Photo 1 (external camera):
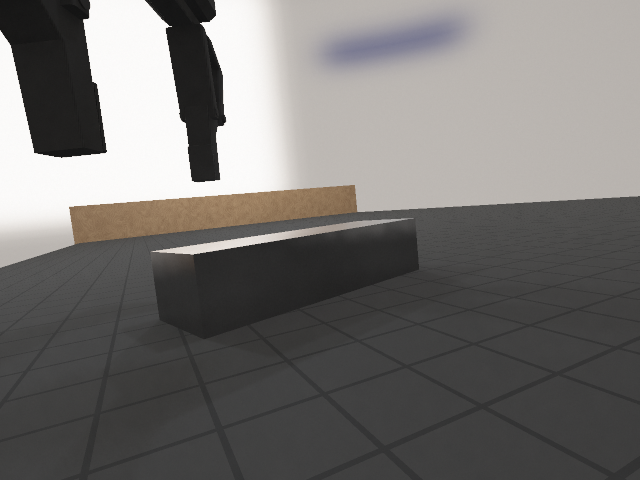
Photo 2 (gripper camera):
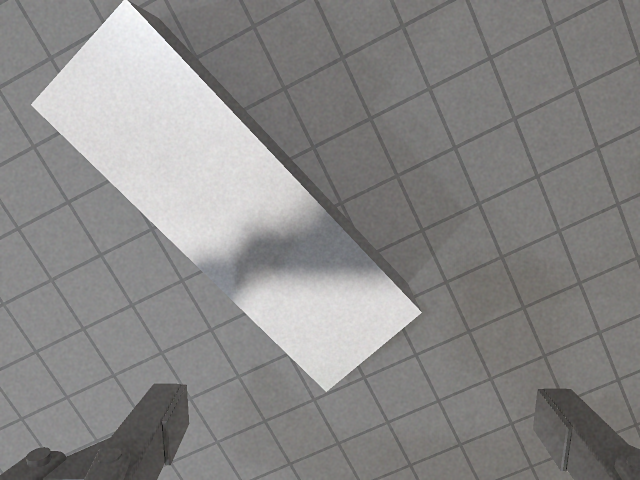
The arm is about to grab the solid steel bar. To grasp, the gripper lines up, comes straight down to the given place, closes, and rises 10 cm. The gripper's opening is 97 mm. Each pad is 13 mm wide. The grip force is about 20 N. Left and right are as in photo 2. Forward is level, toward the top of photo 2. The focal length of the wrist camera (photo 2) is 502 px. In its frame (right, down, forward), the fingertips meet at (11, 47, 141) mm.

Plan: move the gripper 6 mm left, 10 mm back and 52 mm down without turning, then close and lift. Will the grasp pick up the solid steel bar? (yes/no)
no

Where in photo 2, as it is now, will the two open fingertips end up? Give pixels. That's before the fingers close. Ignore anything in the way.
(210, 352) and (461, 356)

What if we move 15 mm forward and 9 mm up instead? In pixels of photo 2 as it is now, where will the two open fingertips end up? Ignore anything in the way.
(175, 369) and (554, 374)

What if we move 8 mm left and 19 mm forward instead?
(155, 342) and (512, 346)
